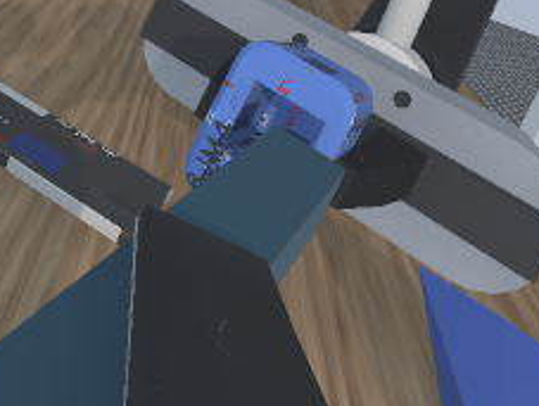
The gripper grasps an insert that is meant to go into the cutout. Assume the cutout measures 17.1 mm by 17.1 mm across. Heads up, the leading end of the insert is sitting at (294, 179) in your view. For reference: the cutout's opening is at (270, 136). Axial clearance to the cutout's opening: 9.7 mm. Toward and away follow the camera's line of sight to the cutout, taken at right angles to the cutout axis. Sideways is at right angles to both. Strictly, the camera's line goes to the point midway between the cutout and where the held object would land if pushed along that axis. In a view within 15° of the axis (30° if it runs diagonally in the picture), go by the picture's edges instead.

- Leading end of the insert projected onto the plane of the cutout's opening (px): (306, 171)
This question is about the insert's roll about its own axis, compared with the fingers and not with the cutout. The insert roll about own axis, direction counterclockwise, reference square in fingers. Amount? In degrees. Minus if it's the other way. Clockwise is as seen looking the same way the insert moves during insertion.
0
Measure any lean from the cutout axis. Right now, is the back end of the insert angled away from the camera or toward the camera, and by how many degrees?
Away from the camera, 10 degrees
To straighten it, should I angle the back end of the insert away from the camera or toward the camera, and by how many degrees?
Toward the camera, 10 degrees
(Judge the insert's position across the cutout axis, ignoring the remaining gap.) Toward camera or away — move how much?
3.5 mm away from the camera.
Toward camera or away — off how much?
3.5 mm toward the camera.
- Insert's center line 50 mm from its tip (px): (163, 316)
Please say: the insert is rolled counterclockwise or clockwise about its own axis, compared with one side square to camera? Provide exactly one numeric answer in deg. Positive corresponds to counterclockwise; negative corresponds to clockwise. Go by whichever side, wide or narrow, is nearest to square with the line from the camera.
+16
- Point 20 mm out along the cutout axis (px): (239, 150)
